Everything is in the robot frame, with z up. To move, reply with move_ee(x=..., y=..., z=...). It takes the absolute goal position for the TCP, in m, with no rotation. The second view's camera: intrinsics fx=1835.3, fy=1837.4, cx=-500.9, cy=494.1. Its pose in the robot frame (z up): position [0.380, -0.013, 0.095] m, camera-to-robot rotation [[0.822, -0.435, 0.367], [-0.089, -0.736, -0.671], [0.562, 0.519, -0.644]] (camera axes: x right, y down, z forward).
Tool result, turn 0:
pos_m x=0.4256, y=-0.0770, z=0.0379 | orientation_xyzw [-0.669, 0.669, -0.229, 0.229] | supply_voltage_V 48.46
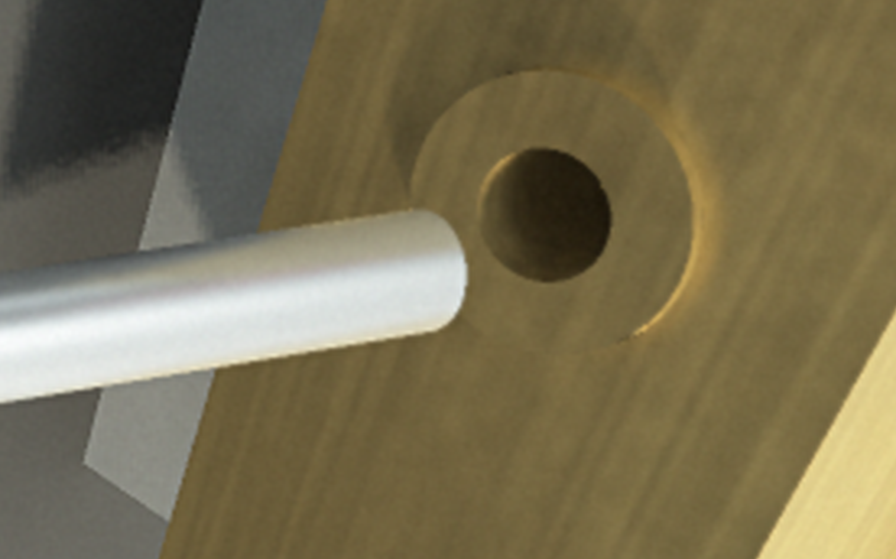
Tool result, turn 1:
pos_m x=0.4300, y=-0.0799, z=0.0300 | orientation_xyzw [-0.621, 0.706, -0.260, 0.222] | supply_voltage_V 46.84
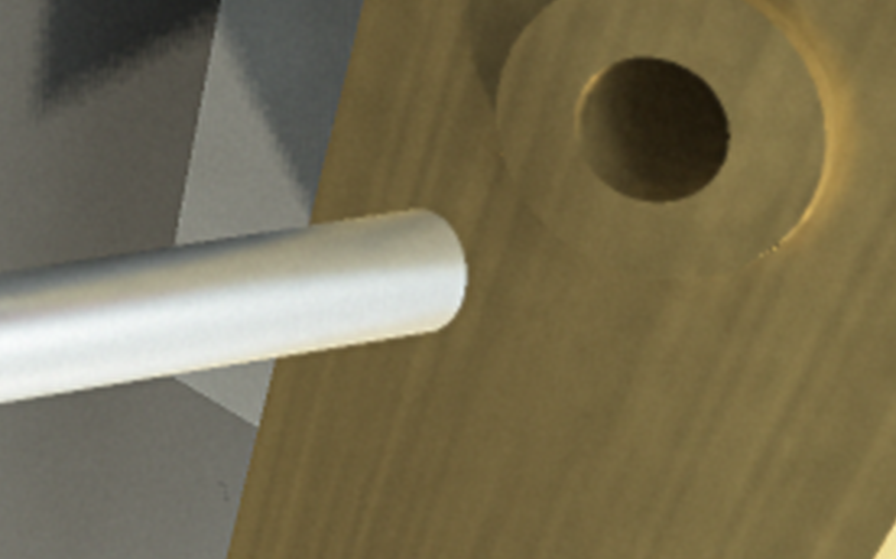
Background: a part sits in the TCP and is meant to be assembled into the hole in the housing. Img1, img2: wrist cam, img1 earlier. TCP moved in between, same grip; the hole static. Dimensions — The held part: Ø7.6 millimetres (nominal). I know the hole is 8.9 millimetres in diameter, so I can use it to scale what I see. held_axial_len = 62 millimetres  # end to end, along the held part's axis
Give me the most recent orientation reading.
[-0.621, 0.706, -0.260, 0.222]
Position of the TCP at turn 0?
x=0.4256, y=-0.0770, z=0.0379
